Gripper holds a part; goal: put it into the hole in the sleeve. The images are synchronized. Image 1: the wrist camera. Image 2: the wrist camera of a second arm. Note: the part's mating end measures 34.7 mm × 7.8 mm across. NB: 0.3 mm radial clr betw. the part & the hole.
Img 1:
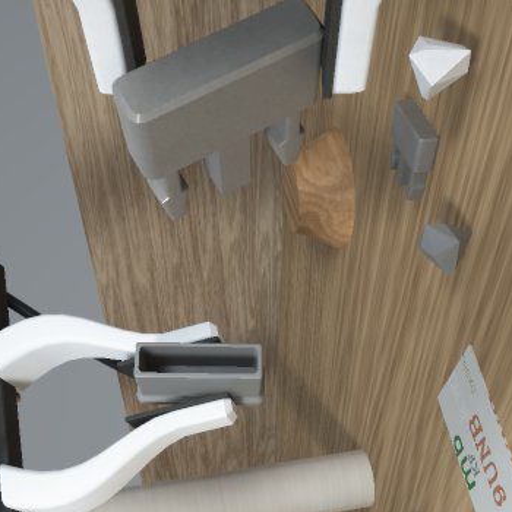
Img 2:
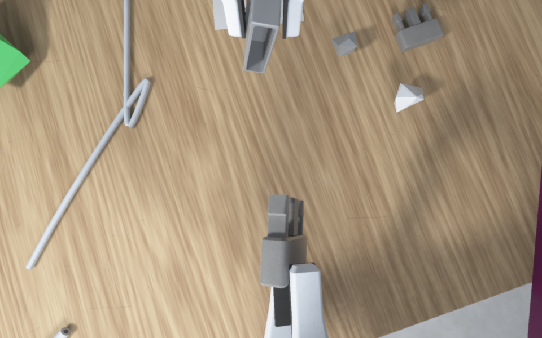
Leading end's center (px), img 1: [228, 176]
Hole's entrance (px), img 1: [198, 359]
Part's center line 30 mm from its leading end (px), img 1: [220, 73]
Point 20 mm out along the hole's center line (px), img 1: [195, 332]
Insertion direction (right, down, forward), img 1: [-0.02, 0.26, 0.97]
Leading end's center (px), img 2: [288, 197]
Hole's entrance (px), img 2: [258, 52]
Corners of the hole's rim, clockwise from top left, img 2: [254, 25], [276, 29], [262, 72], [245, 70]
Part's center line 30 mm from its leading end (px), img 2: [285, 267]
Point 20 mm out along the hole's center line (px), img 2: [255, 95]
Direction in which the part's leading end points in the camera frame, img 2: [0.04, -0.98, 0.18]
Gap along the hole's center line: 62.9 mm
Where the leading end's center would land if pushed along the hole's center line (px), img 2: [294, 68]
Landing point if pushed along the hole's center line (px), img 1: [229, 302]
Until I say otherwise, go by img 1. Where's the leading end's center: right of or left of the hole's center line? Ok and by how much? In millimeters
Right, 10.2 mm
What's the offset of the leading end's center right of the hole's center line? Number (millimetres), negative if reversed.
10.2
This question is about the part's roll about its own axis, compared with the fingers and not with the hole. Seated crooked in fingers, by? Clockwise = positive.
-29°
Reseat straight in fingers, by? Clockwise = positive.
+29°
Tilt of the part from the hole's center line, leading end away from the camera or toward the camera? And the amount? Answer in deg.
Toward, 1 degree
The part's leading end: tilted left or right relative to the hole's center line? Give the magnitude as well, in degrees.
Right, 2 degrees
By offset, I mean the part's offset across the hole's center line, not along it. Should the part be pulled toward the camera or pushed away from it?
pulled
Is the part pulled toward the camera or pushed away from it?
pushed
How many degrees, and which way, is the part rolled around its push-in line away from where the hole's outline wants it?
29° counterclockwise.
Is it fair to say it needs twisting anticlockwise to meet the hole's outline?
No
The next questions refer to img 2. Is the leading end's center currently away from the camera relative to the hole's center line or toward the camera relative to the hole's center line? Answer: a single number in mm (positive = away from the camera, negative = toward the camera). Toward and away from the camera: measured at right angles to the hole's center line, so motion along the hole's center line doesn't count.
11.9
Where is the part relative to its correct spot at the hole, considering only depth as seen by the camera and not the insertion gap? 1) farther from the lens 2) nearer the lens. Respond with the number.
1
